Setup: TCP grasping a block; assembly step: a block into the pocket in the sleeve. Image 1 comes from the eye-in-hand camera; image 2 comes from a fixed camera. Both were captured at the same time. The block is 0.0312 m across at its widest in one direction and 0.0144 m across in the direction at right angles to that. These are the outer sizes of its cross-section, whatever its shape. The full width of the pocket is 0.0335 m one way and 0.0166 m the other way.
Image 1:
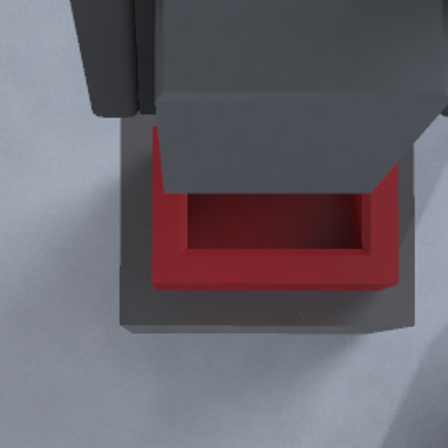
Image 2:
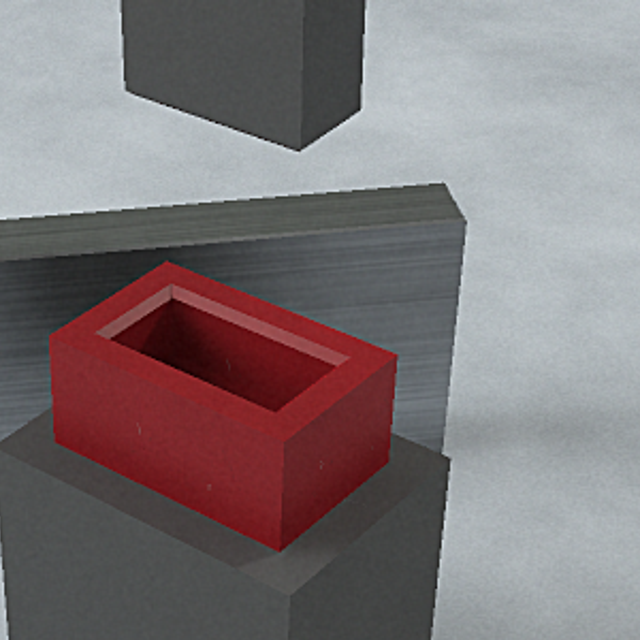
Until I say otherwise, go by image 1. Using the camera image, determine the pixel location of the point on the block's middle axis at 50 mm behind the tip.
(299, 42)
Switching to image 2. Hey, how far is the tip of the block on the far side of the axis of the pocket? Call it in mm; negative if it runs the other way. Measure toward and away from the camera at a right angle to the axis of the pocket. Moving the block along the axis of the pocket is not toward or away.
-4.9
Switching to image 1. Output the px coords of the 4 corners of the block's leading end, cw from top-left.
(170, 107), (363, 106), (364, 188), (169, 188)
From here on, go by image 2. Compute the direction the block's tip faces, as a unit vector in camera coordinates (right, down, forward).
[0.05, 0.77, 0.64]
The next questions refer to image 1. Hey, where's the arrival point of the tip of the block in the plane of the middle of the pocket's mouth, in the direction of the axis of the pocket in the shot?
(249, 191)
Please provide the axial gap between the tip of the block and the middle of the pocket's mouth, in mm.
43.7 mm
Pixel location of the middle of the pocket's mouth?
(275, 204)
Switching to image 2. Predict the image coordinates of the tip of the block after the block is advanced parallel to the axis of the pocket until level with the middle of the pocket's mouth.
(236, 362)
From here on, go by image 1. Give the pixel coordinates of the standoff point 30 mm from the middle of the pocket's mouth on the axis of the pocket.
(290, 178)
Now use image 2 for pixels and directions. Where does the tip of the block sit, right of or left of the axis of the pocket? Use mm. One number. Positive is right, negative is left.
2.4
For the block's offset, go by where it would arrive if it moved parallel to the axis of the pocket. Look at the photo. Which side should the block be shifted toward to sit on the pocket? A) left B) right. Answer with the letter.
A
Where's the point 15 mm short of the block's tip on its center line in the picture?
(240, 5)
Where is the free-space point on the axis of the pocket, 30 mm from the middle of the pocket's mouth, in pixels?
(223, 175)
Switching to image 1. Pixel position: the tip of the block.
(266, 147)
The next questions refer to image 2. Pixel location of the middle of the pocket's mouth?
(221, 345)
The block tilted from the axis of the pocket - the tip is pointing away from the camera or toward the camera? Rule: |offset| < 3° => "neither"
neither
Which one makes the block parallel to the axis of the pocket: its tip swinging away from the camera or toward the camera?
toward
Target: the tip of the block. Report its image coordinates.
(241, 105)
